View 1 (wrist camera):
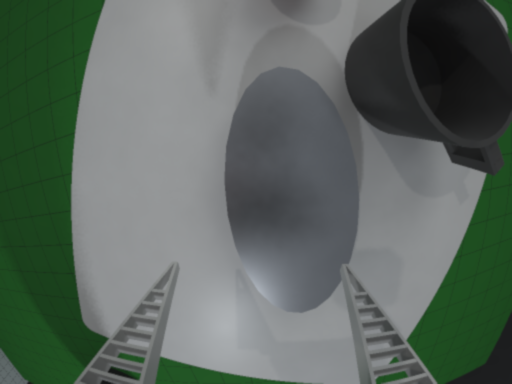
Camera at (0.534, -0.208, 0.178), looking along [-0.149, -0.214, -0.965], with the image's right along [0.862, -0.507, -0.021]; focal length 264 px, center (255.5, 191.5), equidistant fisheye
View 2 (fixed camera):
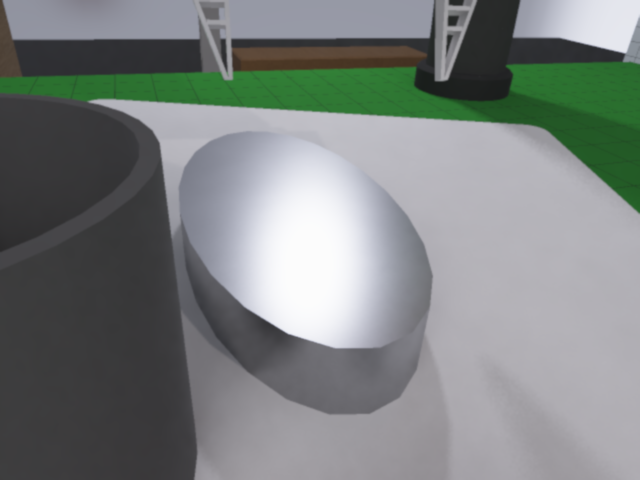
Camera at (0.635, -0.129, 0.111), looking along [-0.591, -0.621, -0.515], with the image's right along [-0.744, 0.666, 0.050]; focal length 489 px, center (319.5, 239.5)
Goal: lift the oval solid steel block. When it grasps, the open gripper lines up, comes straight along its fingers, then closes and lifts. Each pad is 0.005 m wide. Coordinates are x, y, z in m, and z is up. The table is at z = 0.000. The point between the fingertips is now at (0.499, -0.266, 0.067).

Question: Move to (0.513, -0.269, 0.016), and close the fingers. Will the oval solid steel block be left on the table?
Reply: Yes.

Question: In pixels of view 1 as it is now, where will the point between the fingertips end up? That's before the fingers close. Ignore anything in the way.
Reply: (281, 222)

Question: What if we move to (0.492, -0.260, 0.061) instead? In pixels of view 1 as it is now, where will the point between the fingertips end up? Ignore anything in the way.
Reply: (240, 258)

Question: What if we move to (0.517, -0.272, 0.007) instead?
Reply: (287, 217)
